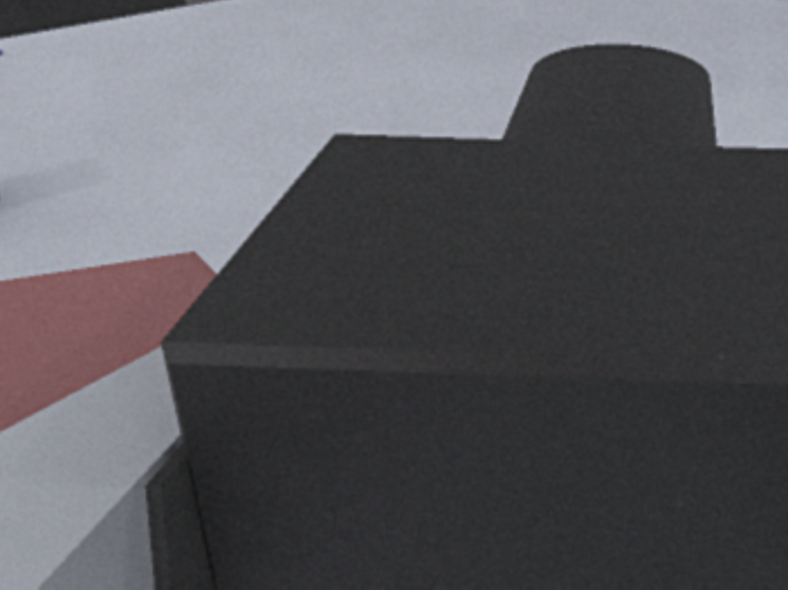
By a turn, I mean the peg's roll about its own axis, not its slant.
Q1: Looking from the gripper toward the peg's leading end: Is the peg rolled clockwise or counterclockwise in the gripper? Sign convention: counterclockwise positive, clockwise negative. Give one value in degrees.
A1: 0

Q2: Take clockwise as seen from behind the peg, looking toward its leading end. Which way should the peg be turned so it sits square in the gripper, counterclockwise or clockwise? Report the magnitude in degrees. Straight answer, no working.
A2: 0°
